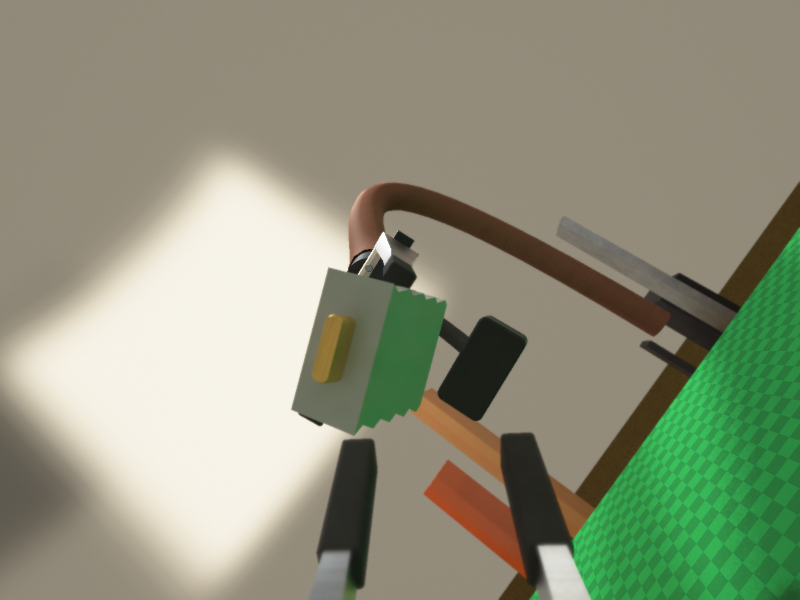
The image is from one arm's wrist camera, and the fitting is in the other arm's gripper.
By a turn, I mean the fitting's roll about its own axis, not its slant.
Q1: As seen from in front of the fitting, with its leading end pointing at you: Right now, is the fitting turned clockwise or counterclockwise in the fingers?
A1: Counterclockwise
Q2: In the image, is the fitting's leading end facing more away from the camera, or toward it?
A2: Toward
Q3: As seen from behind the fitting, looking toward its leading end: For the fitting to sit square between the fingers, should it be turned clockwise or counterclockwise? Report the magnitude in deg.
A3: Counterclockwise, 19.1°
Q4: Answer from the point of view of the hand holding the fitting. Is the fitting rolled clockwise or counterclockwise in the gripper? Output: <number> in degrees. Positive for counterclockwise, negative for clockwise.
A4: -19.1
